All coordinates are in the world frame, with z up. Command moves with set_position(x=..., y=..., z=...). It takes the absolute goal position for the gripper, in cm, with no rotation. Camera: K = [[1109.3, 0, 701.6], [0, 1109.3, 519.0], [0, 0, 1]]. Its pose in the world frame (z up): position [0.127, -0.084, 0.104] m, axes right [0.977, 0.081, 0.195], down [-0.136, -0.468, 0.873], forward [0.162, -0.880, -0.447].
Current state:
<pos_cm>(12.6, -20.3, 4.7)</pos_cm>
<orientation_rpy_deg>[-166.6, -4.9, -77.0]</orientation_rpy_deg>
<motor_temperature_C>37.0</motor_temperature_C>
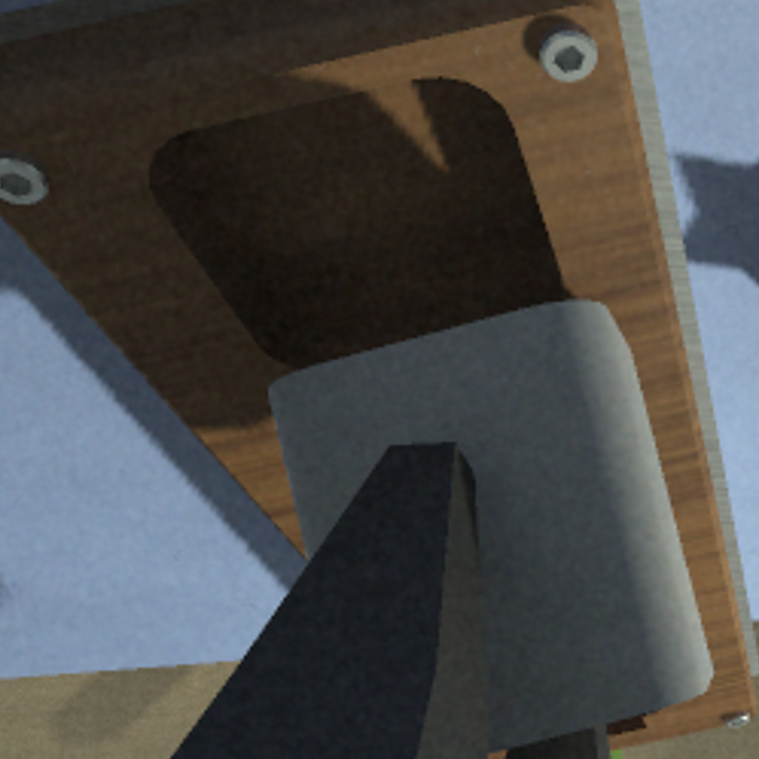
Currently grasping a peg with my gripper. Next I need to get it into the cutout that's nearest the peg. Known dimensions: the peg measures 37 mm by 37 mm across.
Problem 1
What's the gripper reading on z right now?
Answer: 4.7
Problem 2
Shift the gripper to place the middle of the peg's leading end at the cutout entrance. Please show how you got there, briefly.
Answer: Now at (12.6, -20.3, 4.7)
Move by (-0.8, 1.1, -1.1)
x: 12.6 - 0.8 = 11.8
y: -20.3 + 1.1 = -19.2
z: 4.7 - 1.1 = 3.6
Answer: set_position(x=11.8, y=-19.2, z=3.6)
